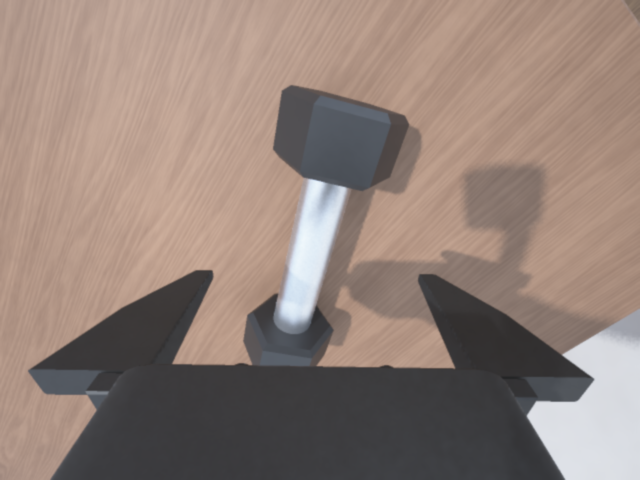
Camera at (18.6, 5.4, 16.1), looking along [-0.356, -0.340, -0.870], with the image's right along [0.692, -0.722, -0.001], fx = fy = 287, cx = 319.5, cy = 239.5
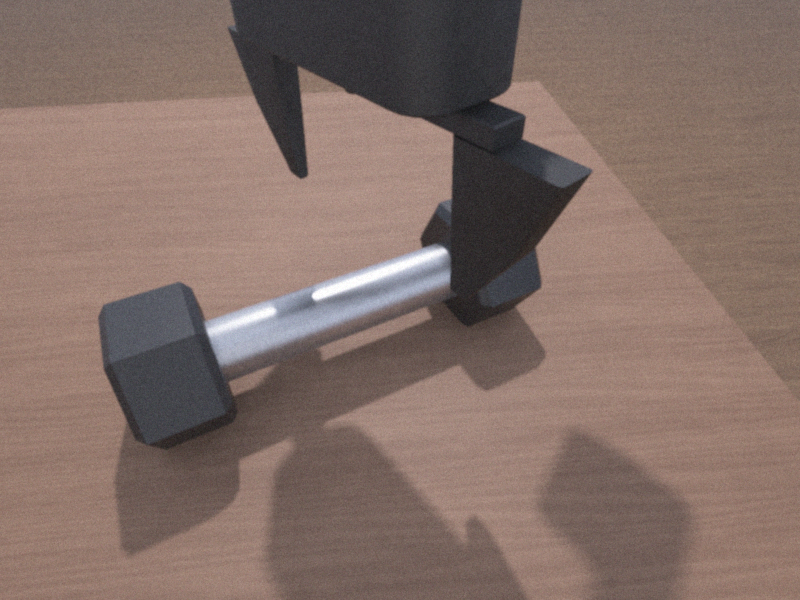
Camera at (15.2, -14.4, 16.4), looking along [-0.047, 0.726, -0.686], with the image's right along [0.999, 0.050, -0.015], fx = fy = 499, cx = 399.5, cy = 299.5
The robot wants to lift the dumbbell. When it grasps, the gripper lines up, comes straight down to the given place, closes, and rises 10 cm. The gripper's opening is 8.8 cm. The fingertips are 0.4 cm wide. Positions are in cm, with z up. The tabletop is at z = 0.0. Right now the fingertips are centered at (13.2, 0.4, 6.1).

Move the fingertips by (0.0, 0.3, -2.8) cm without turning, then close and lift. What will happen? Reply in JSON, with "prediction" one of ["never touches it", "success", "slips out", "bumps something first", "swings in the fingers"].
{"prediction": "slips out"}
